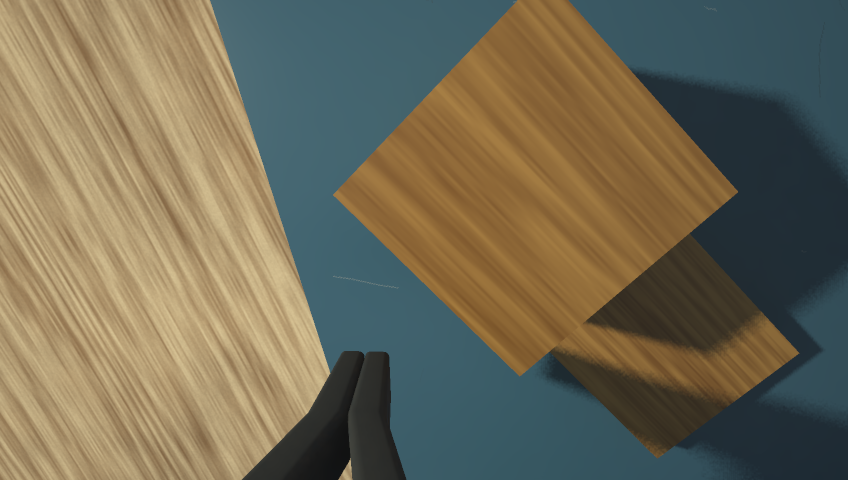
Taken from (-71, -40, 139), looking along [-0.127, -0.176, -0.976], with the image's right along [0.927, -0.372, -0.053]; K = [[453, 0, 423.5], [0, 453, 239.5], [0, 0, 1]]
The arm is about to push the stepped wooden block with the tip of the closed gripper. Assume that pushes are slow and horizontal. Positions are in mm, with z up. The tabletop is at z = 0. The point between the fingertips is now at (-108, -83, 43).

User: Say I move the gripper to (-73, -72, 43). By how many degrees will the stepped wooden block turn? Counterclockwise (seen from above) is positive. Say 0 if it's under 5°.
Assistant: 0

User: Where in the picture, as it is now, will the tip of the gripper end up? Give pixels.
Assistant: (491, 282)

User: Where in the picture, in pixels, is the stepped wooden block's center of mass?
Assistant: (544, 217)
